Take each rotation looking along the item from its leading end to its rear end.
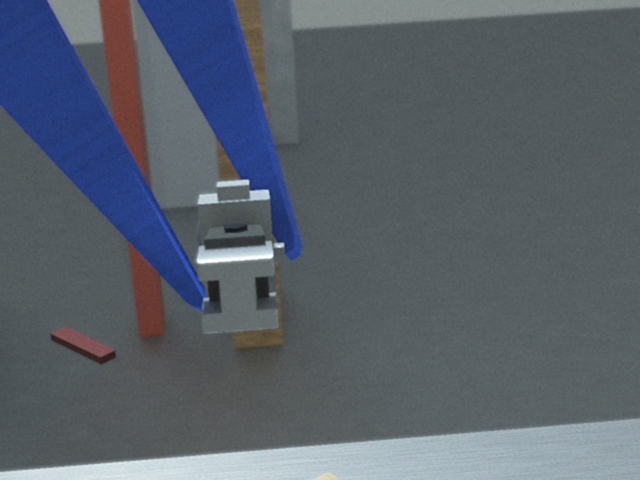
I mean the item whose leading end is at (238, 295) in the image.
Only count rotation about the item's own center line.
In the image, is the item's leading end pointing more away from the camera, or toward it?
toward

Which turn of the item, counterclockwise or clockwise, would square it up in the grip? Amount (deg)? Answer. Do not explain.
counterclockwise, 28°
